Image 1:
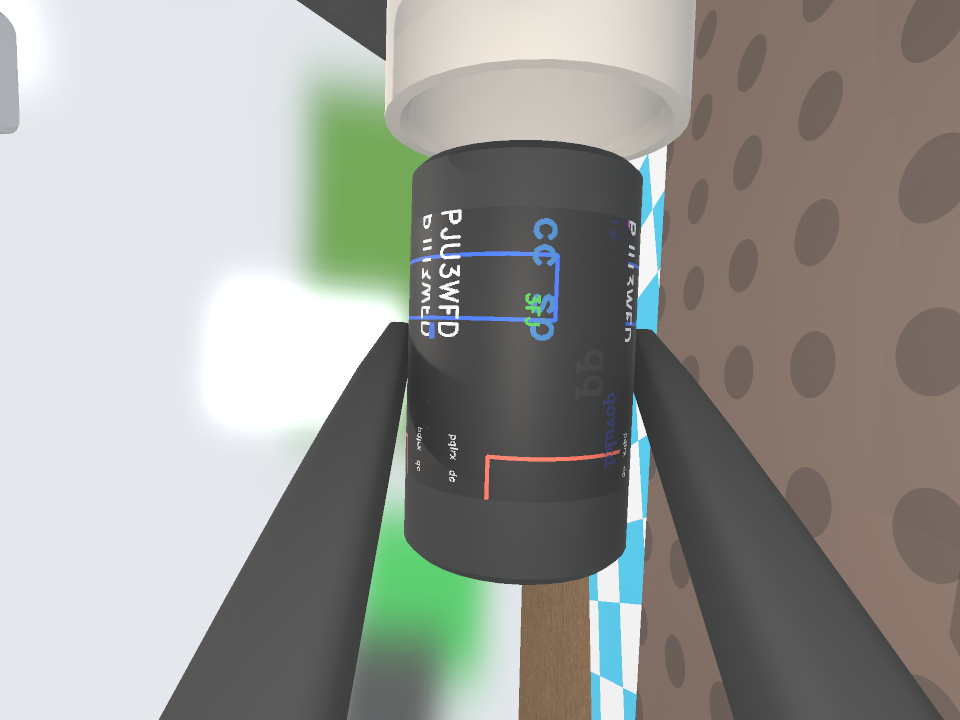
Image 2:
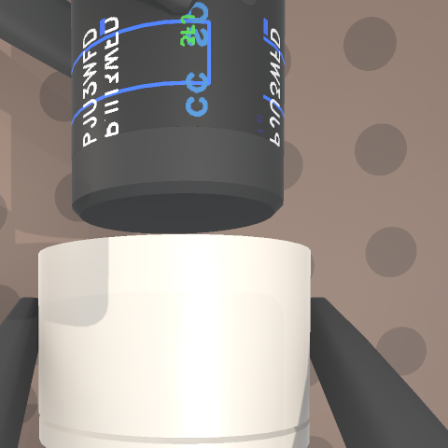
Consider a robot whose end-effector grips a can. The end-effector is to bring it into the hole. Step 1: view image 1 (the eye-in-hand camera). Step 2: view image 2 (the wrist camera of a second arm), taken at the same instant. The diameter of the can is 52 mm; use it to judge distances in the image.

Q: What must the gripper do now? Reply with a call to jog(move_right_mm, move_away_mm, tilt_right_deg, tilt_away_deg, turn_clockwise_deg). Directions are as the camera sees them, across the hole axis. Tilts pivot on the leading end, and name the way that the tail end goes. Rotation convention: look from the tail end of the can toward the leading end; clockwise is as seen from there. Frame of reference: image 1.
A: jog(1.4, -0.8, 0, 0, 0)
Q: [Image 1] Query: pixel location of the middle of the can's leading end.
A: x=526, y=175
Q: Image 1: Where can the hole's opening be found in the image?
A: x=533, y=131
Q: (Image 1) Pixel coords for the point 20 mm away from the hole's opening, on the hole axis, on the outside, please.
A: x=530, y=219
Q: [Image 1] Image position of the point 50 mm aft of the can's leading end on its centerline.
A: x=518, y=391
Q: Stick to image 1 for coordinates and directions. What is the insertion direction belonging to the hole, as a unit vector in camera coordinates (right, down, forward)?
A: [0.03, -1.00, -0.06]
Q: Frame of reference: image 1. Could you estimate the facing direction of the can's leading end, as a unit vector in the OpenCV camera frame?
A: [0.03, -1.00, -0.06]
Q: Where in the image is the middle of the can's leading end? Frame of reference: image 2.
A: x=175, y=217
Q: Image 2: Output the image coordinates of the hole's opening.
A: x=171, y=257
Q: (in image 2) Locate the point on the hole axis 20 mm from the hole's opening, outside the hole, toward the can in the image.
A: x=171, y=178
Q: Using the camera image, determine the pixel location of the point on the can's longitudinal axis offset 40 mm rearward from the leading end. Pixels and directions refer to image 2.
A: x=176, y=56
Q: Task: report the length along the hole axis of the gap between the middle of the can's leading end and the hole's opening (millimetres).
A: 9.8 mm
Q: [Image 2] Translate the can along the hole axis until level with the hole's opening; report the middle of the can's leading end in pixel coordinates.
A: x=175, y=256
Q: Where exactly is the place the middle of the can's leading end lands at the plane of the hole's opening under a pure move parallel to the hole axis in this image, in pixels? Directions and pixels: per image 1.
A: x=527, y=132
